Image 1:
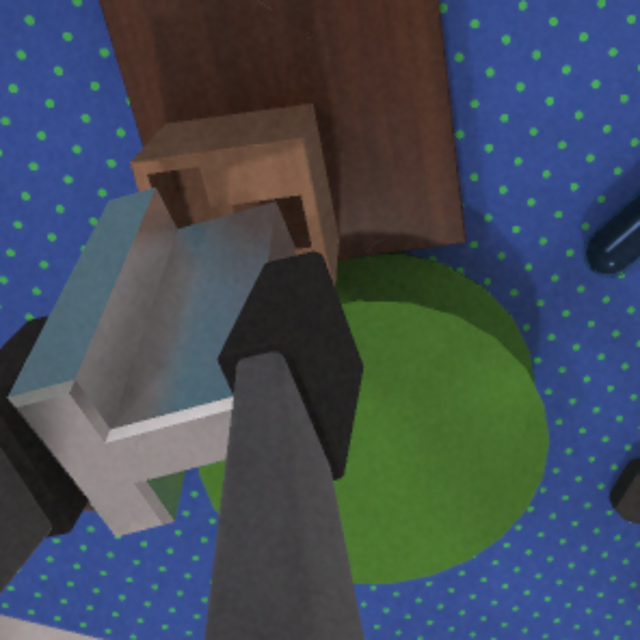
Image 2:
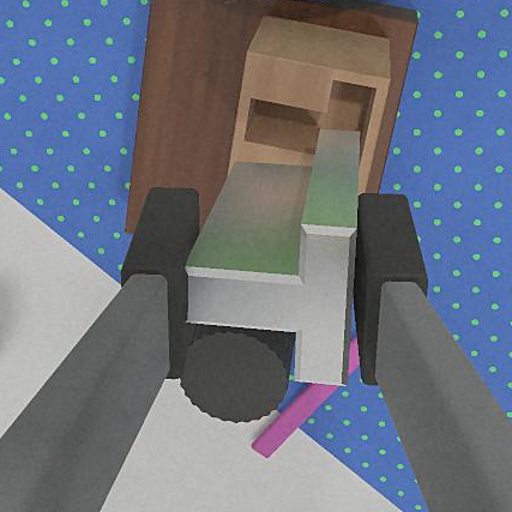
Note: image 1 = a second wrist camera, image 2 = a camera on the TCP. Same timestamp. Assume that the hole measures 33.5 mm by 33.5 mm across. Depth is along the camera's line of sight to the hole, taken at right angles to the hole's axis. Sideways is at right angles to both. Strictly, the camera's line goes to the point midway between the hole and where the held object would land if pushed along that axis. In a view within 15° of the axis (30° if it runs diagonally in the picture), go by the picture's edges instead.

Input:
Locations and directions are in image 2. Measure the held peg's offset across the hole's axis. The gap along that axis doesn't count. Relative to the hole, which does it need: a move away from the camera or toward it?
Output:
toward
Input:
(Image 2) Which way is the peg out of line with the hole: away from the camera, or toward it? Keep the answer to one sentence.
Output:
It is out of line away from the camera.
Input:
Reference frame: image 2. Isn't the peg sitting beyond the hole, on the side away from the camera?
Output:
Yes
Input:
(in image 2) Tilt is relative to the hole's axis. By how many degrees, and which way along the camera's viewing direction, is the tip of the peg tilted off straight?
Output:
8° away from the camera
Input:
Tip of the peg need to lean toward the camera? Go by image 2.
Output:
Yes
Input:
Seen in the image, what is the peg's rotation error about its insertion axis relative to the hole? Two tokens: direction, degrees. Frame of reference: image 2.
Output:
anticlockwise 8
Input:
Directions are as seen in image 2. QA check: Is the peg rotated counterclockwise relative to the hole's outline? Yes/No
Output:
Yes
